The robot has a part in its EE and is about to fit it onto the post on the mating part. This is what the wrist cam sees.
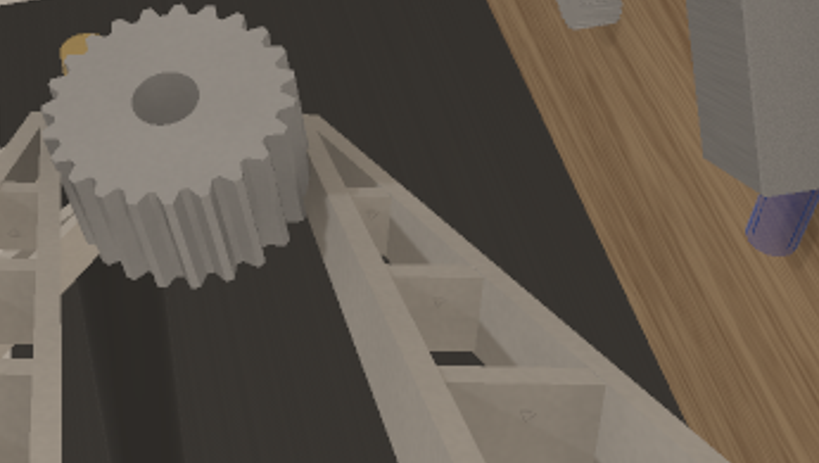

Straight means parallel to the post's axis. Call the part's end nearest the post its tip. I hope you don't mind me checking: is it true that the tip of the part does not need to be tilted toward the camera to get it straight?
No
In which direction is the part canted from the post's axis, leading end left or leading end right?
right
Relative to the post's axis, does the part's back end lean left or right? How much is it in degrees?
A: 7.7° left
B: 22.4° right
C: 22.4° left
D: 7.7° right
A
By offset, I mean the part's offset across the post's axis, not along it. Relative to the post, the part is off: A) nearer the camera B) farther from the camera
A
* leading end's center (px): (191, 183)
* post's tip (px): (85, 50)
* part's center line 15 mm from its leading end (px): (168, 107)
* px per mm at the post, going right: 7.0
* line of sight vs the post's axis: 49.0°
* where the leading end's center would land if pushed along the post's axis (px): (193, 197)
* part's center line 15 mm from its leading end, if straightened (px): (183, 95)
